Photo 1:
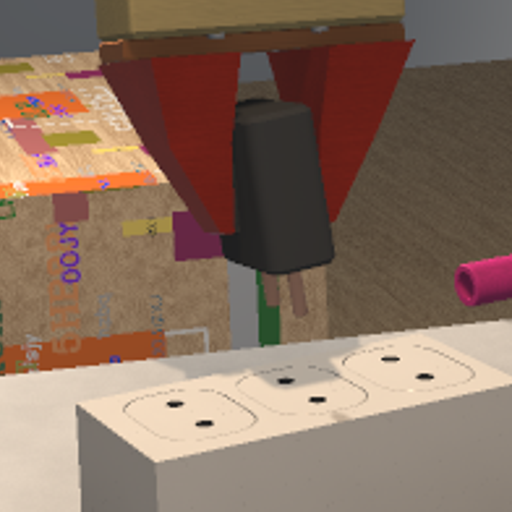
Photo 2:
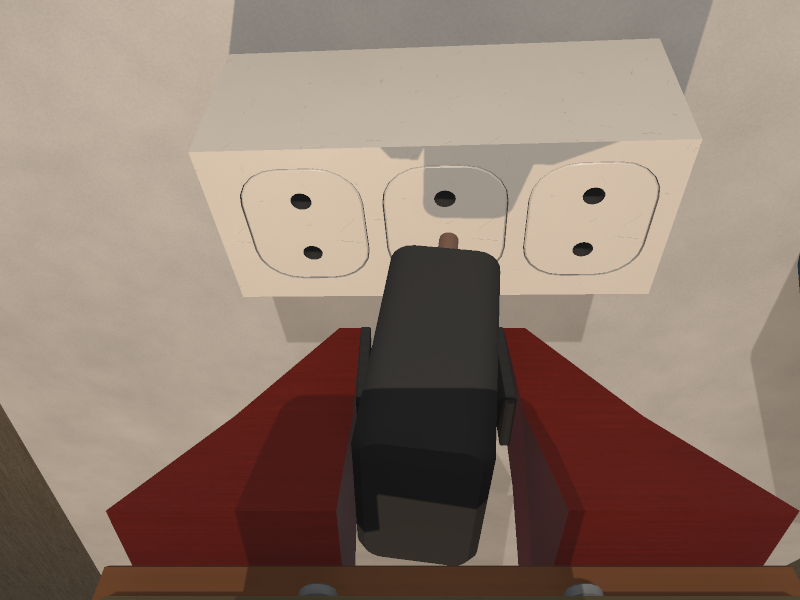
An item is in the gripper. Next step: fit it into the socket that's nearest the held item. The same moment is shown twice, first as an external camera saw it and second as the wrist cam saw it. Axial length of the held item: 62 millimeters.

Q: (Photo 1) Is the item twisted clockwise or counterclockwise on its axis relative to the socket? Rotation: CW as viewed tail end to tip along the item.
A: Clockwise

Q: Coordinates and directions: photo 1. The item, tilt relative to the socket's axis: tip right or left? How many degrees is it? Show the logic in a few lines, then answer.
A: Tip at (287, 310)
50 mm back along its center line: (259, 147)
If it were straight, that would be at (280, 147)
The difference has a component of 20.5 px left
At about 3.35 px/mm, that's 20.5 / 3.35 = 6.1 mm
Its tail end leans asin(6.1 / 50) = 7° that way, so its tip points right
Final answer: Right, 7°

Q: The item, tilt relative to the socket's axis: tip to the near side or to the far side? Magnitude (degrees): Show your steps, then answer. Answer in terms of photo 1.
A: If it were straight, the item would be seen about 73° from end-on
It's seen about 76° from end-on
Its tail end leans 76 - 73 = 3° to the far side, so its tip points to the near side
Final answer: Near side, 3°

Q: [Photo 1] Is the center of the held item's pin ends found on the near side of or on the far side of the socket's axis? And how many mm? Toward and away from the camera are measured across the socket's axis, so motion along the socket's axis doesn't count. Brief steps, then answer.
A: Photo 1: tip at (287, 310), socket at (301, 390)
Photo 2: tip at (446, 270), socket at (445, 226)
Let g be the gap along the axis, d the offset away from photo 1's camera, and s the offset to the right in photo 1
s ≈ -3.1 mm
In photo 1 it looks 23.3 mm out along the axis: 0.94 g + 0.34 d = 23.3
In photo 2 it looks 10.4 mm out along the axis: 0.69 g - 0.64 d + 0.35 s = 10.4
Solving: g = 22.5 mm, d = 6.3 mm
Final answer: Far side, 6.3 mm
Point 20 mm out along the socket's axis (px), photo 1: (298, 325)
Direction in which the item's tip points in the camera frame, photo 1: [0.17, 0.99, 0.01]
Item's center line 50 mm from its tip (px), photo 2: (425, 449)
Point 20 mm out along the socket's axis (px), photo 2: (445, 281)
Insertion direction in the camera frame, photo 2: [0.04, -0.76, 0.64]
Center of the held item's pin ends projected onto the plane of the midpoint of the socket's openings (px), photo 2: (446, 206)
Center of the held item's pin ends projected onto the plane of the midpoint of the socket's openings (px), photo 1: (290, 383)

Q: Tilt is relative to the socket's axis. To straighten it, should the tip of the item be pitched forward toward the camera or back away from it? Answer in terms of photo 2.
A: The tip should be pitched forward toward the camera.

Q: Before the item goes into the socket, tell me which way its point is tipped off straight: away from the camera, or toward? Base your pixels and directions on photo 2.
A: Away

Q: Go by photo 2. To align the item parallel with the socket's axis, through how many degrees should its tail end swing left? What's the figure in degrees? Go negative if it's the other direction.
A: -4

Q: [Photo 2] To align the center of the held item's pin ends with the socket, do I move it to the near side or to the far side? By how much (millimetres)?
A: Far side, 6.9 mm

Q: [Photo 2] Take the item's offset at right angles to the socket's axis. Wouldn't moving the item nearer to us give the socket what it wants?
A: No
